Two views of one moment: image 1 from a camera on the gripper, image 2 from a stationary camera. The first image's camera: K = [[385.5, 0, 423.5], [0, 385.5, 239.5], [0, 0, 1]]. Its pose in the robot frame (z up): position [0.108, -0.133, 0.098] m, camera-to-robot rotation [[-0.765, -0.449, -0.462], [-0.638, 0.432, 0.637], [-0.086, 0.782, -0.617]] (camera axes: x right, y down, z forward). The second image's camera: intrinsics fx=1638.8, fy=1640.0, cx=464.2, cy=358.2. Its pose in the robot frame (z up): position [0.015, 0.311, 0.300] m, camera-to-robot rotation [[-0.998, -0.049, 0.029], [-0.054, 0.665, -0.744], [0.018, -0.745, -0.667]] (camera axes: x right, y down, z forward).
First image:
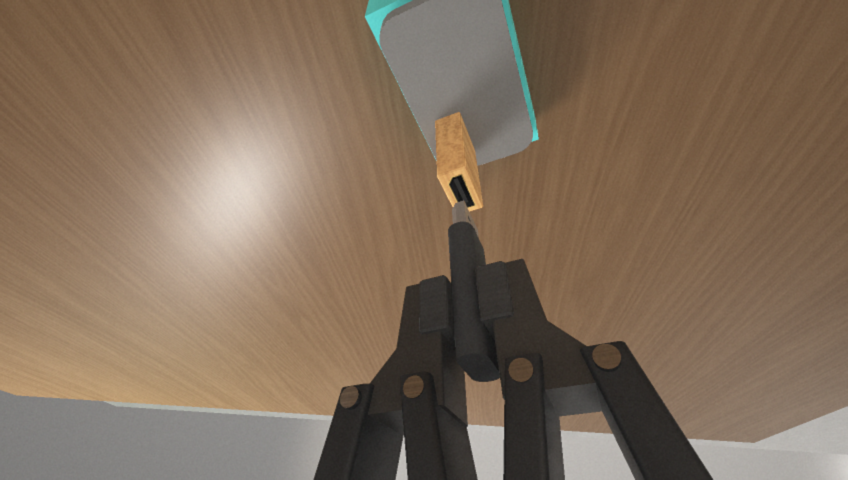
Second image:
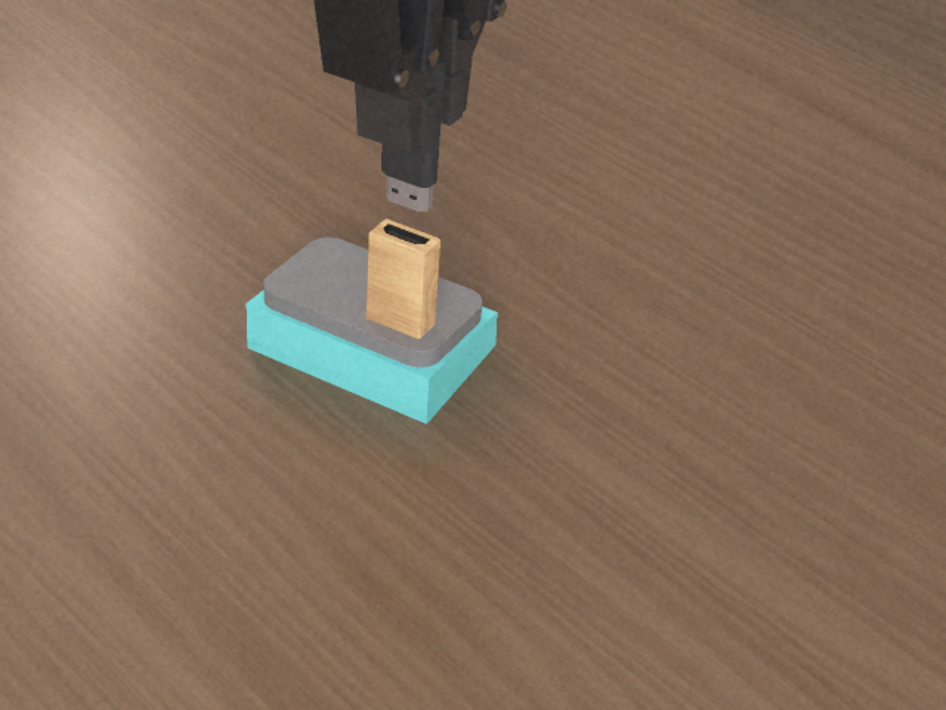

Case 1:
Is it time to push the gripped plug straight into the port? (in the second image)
Yes. It's lined up and straight, so slide it straight in.

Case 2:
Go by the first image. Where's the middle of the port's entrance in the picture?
(461, 192)

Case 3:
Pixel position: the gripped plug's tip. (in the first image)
(464, 217)

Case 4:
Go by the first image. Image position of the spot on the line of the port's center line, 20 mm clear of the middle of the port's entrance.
(465, 239)

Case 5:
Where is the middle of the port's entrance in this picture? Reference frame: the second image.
(404, 235)

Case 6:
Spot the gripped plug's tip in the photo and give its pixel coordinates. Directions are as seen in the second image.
(407, 203)

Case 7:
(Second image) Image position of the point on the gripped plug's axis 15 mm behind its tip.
(409, 158)

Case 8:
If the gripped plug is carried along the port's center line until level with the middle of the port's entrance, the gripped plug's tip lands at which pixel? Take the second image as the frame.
(405, 235)

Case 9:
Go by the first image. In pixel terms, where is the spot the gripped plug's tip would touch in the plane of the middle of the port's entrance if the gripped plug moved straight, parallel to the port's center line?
(461, 193)
